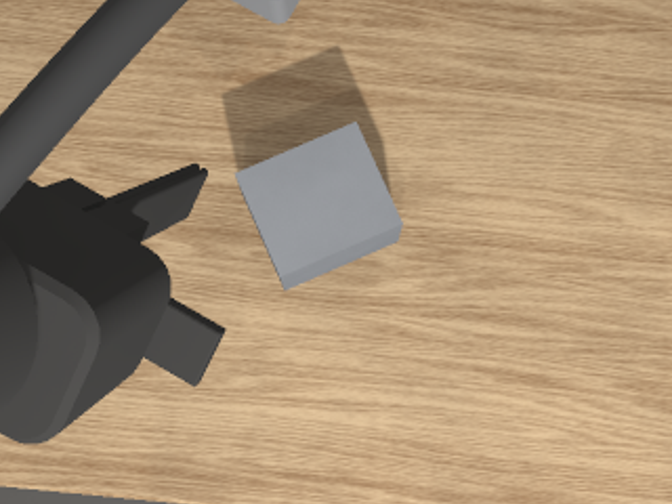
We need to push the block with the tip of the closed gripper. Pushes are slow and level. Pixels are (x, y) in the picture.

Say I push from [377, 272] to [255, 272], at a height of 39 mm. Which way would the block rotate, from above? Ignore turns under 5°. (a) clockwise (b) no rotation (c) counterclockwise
a
